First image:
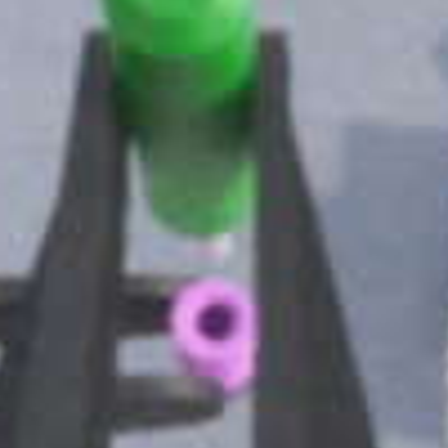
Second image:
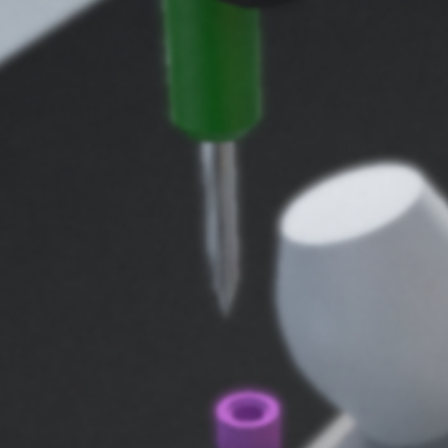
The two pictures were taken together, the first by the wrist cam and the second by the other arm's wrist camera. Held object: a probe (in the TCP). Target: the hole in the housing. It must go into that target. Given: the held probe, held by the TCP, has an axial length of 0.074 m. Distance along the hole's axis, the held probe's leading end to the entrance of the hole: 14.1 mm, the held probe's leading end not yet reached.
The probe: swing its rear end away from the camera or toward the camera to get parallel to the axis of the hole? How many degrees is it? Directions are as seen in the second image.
0°

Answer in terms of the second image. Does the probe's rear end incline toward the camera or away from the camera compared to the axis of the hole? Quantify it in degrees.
0°
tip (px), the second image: [225, 317]
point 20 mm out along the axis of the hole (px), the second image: [244, 276]
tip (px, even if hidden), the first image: [211, 261]
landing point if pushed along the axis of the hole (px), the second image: [229, 408]

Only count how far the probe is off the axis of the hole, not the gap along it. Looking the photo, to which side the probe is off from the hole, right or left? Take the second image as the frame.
Left
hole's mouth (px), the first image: [213, 319]
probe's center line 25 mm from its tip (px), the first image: [201, 187]
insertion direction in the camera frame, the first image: [0.02, 0.30, 0.96]
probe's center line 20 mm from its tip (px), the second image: [218, 168]
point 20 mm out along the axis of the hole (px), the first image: [208, 271]
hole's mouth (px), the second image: [247, 409]
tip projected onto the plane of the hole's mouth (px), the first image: [214, 295]
